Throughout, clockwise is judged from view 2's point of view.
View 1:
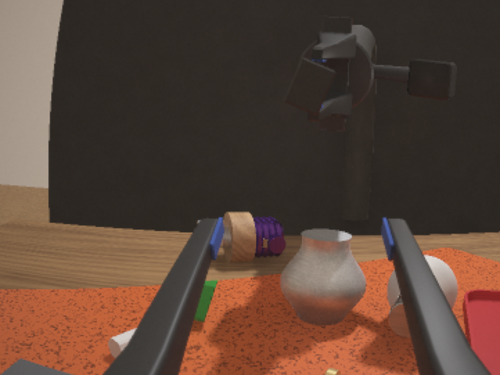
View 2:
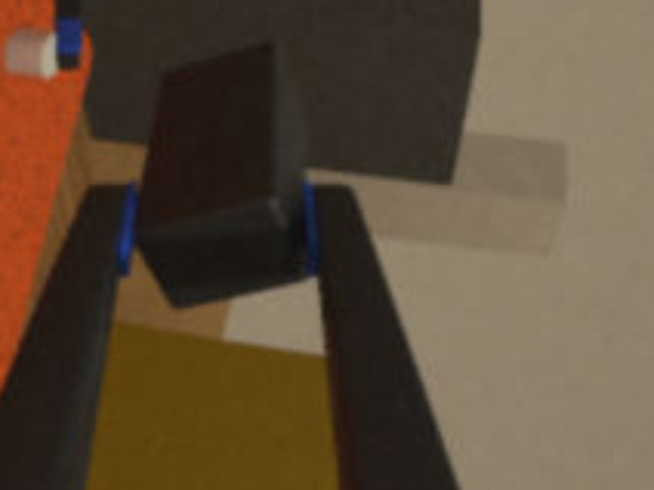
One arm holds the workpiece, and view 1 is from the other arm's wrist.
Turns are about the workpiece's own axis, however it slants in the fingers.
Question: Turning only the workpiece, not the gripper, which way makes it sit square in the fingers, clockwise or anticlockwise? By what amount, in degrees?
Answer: Clockwise, 20.1°
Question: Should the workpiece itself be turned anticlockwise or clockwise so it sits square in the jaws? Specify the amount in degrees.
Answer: Clockwise, 20.1°
